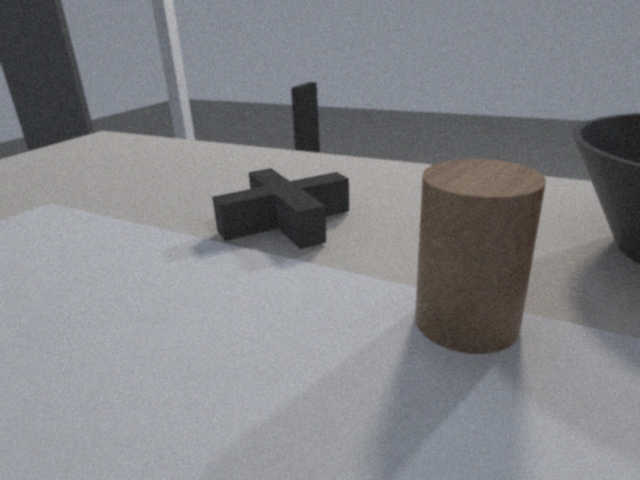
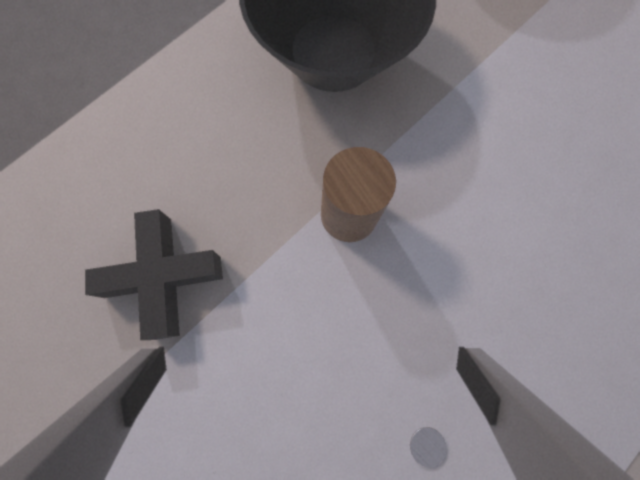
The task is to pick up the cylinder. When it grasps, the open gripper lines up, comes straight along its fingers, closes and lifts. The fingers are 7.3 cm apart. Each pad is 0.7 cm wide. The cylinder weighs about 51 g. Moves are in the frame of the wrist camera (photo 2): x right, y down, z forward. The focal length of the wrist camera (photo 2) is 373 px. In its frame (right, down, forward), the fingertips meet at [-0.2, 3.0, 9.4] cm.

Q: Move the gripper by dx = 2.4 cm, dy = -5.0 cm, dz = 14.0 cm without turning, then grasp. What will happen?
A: It's held firmly, and lifts cleanly.
